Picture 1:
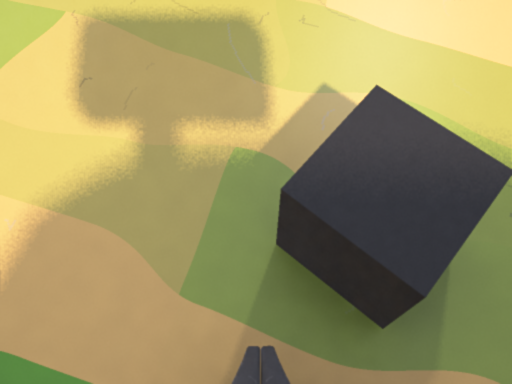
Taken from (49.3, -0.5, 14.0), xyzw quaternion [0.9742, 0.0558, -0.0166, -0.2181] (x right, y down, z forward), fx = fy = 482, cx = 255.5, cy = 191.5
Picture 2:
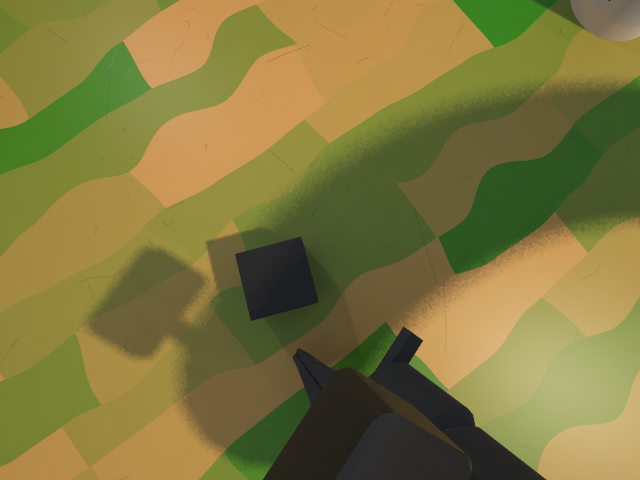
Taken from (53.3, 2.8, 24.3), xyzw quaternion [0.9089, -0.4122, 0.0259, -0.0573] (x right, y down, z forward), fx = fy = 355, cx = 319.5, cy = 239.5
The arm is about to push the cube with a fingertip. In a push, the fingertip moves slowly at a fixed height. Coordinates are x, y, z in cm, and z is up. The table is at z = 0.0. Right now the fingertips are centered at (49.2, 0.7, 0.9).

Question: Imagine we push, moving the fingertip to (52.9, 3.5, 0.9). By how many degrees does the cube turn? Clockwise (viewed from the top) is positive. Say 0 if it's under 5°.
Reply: -30
